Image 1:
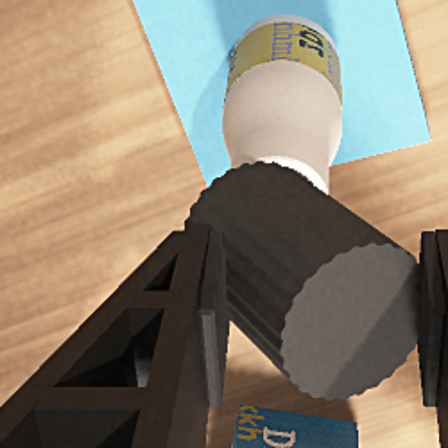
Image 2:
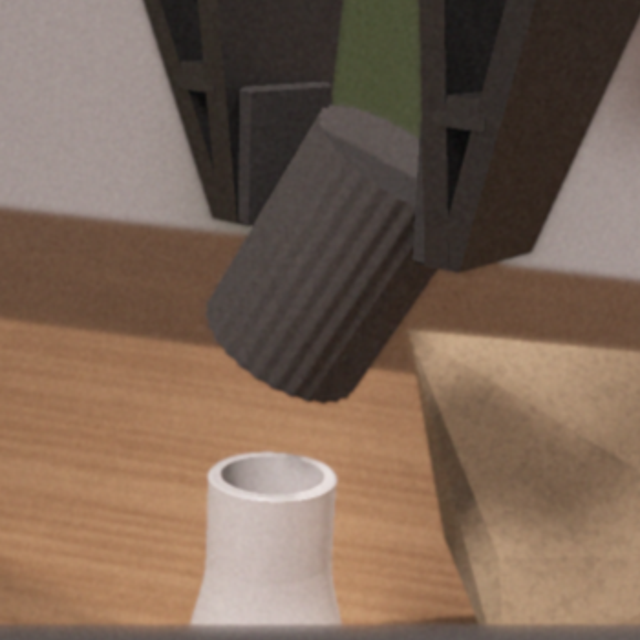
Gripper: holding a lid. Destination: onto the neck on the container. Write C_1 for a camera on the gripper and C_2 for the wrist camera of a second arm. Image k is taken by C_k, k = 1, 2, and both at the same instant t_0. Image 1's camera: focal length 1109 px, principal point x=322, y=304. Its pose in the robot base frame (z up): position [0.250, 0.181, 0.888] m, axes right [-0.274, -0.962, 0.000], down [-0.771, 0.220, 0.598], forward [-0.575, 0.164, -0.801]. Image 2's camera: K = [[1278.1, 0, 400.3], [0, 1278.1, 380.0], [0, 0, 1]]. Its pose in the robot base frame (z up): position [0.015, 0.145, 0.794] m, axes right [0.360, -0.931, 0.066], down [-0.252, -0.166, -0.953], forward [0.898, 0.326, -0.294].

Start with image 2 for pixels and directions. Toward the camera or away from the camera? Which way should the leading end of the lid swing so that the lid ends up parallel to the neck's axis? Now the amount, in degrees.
toward, 16.9 deg
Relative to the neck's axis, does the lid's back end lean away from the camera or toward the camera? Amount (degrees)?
toward, 16.9 deg
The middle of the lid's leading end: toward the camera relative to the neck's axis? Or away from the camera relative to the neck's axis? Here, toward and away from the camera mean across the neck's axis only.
away
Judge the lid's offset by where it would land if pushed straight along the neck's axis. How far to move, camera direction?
5.8 mm toward the camera.
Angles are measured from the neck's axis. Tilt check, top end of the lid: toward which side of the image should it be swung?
Left
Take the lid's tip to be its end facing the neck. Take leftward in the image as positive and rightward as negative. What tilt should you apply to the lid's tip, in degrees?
-26.2°
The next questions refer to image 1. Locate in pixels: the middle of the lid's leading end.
x=250, y=232
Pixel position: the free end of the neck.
x=277, y=202
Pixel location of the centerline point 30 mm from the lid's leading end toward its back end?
x=355, y=321
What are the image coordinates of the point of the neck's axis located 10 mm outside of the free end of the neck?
x=275, y=235
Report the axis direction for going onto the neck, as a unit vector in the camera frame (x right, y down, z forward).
[0.00, -0.60, 0.80]
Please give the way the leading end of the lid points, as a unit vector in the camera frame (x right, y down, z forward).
[-0.50, -0.44, 0.75]
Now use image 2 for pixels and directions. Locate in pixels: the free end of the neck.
x=272, y=474
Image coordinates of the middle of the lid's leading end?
x=282, y=344
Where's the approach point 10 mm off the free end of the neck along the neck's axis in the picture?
x=275, y=403
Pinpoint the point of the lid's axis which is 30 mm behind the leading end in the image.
x=397, y=165
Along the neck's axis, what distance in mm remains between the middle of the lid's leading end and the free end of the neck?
16.5 mm
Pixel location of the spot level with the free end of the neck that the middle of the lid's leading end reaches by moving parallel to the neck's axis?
x=277, y=459
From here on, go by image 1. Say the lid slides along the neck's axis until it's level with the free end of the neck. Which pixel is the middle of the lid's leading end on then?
x=256, y=177
